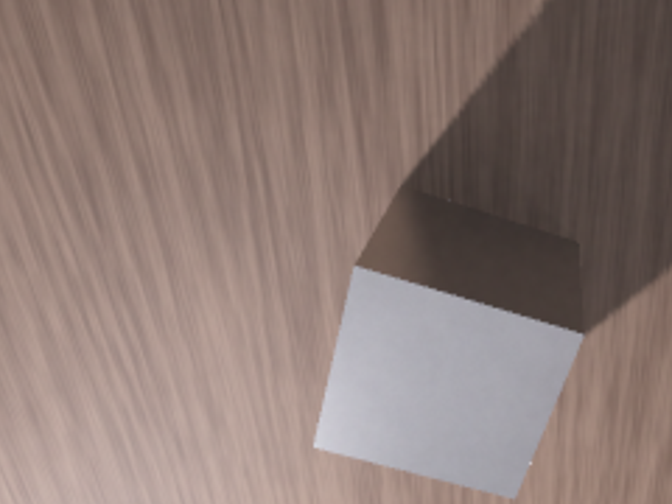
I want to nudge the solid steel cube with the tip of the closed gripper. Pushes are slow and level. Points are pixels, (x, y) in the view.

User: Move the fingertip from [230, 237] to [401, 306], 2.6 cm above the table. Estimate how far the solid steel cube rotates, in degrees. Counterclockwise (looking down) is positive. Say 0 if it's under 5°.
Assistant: 0
